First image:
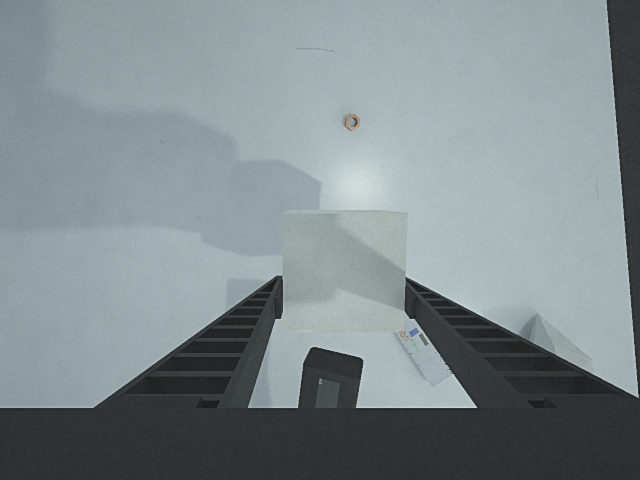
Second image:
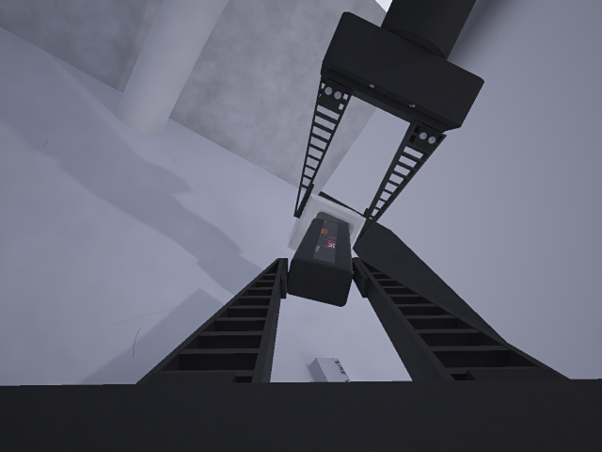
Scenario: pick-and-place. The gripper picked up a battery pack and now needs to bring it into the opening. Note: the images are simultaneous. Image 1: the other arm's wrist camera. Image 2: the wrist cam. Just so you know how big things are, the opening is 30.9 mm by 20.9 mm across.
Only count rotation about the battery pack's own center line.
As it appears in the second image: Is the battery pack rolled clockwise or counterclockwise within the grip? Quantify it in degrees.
clockwise, 11°

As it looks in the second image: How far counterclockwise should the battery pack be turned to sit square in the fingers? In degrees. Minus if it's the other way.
11

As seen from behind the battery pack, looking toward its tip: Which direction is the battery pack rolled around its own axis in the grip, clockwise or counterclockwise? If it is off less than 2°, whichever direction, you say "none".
clockwise

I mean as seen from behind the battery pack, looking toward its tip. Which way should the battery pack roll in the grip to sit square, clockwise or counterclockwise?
counterclockwise
